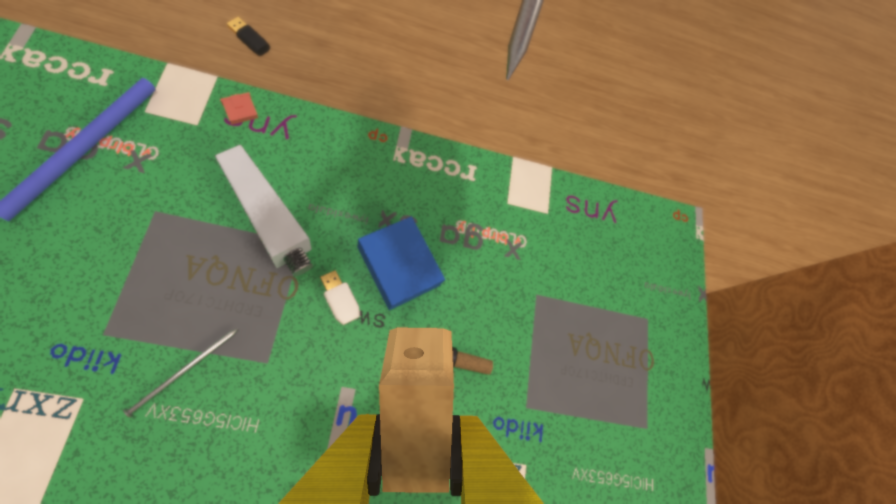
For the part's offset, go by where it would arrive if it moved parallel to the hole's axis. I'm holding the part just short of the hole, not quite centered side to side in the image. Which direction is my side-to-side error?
Rightward.

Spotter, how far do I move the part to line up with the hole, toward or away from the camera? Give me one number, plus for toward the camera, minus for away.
-2 mm

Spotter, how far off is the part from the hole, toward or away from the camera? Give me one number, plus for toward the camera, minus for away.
+2 mm

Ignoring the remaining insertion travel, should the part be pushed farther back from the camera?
Yes.

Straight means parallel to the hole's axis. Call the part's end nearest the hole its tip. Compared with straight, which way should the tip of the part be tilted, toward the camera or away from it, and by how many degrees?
Toward the camera, 7.5°

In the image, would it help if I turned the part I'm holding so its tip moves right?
Yes
